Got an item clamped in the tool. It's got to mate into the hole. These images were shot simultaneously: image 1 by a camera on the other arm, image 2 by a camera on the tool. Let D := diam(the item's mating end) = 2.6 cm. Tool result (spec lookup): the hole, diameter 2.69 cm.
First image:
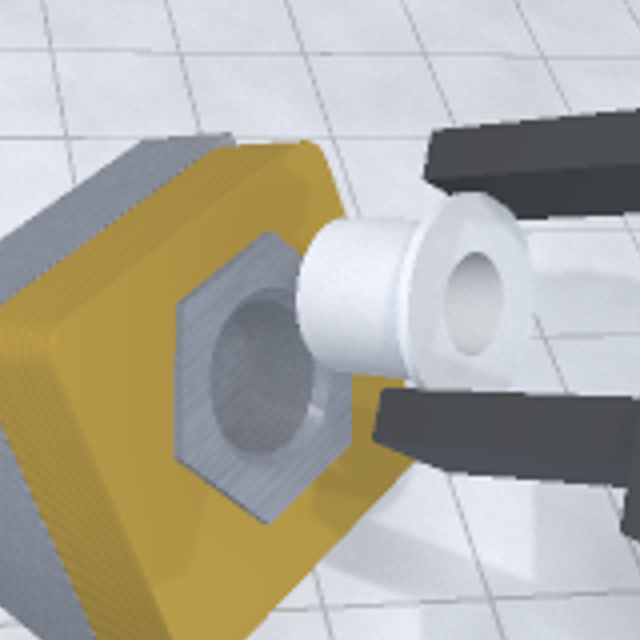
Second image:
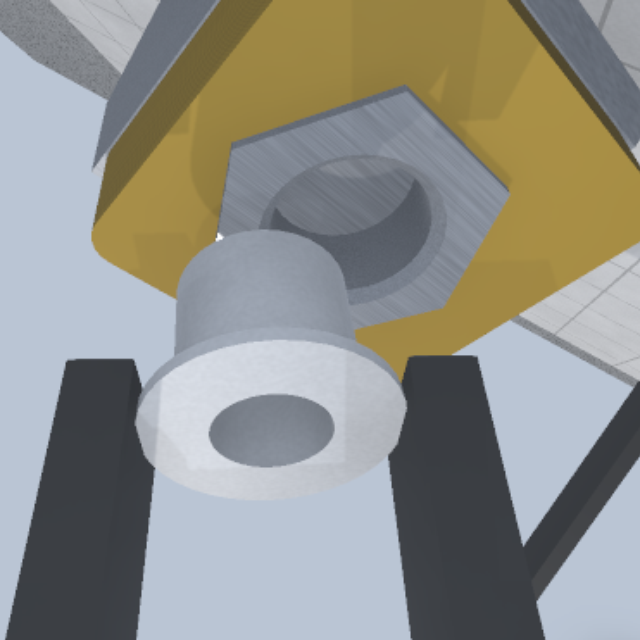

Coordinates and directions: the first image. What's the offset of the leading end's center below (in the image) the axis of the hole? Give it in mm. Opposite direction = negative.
-14.7
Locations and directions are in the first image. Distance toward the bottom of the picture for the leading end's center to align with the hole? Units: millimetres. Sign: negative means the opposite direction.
14.7
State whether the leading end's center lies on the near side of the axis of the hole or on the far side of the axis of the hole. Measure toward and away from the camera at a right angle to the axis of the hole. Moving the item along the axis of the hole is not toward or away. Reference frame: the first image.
Far side
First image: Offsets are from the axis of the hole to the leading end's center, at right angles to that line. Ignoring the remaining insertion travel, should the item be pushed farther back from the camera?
No.
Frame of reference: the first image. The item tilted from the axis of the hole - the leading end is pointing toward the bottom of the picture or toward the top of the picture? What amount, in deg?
Up, 2°
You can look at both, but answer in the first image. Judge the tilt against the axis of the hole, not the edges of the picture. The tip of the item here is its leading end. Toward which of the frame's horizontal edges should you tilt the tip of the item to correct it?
Toward the bottom edge
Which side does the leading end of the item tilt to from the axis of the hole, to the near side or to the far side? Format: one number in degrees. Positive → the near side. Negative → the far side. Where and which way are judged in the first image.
1
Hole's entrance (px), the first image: (271, 377)
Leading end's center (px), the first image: (346, 294)
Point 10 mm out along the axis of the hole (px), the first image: (316, 380)
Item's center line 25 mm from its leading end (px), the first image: (472, 303)
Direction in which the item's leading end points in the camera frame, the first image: [-0.70, -0.04, 0.72]
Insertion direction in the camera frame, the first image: [-0.68, 0.01, 0.73]
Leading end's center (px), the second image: (261, 299)
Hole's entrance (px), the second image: (351, 239)
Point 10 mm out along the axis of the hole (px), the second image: (357, 281)
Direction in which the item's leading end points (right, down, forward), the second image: [-0.05, -0.79, 0.61]
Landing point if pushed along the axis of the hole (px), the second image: (259, 244)
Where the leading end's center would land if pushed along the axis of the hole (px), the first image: (288, 293)
